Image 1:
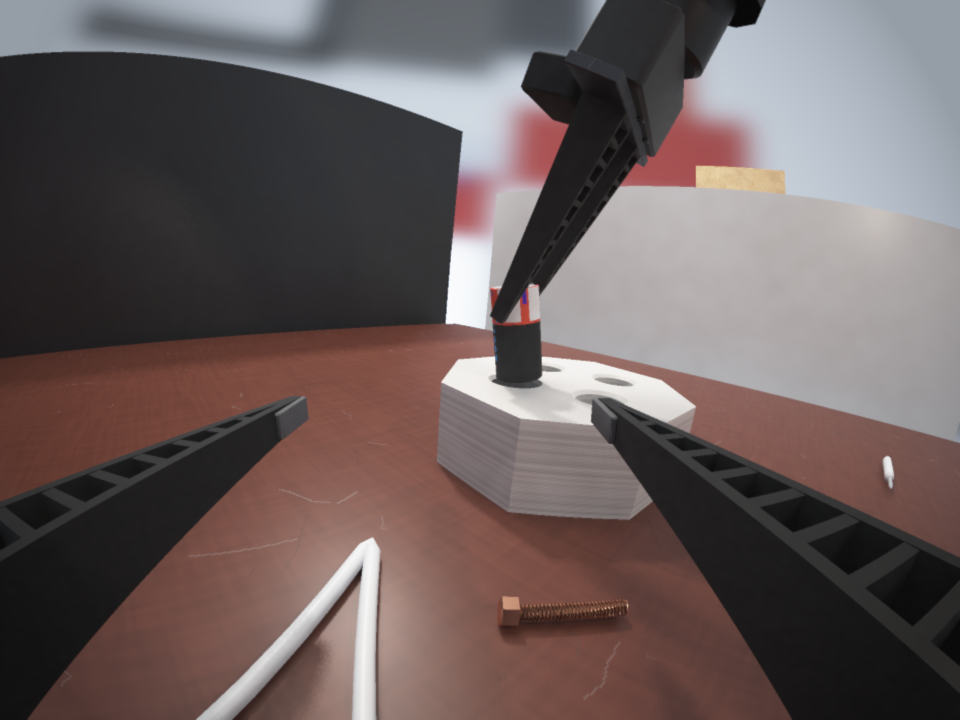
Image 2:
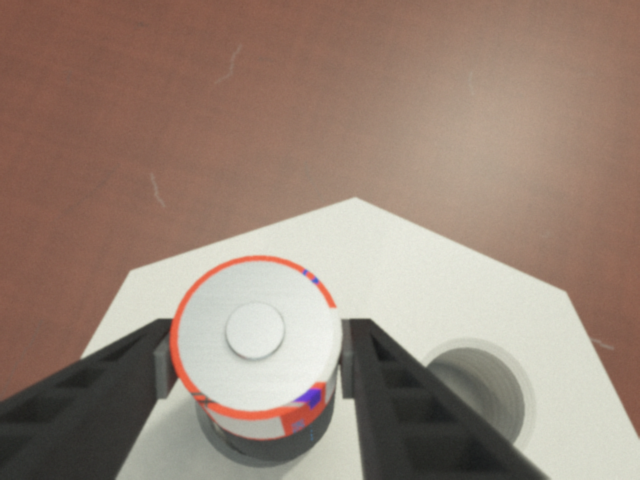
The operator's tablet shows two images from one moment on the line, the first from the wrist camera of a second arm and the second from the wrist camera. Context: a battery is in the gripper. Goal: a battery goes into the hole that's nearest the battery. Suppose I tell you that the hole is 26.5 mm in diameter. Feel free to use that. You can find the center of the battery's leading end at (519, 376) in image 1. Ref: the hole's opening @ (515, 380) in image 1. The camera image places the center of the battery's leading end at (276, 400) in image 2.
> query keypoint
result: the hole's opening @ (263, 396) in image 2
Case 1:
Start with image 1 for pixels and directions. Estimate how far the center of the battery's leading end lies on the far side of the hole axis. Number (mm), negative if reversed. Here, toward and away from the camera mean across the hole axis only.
2.2

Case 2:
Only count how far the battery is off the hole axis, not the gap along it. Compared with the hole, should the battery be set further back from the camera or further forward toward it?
Further forward

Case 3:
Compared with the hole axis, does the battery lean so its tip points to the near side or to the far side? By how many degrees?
3 degrees to the far side

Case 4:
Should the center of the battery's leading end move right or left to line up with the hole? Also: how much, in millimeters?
1.9 mm left

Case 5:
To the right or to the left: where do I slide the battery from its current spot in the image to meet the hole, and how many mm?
To the left, 1.9 mm

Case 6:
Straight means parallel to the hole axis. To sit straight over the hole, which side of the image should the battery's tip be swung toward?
Left

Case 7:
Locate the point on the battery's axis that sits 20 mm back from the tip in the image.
(517, 341)

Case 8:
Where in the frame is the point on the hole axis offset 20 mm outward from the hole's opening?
(519, 345)

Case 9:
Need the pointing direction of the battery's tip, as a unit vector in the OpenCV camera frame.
[0.08, 0.97, 0.23]

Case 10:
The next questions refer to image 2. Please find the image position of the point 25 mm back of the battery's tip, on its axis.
(267, 372)

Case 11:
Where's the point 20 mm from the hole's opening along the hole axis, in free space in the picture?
(265, 387)

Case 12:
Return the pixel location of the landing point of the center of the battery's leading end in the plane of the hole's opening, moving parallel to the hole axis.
(275, 401)

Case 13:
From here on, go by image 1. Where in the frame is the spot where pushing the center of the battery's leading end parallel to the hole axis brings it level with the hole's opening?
(518, 379)

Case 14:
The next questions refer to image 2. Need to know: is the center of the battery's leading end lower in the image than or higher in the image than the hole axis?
Lower
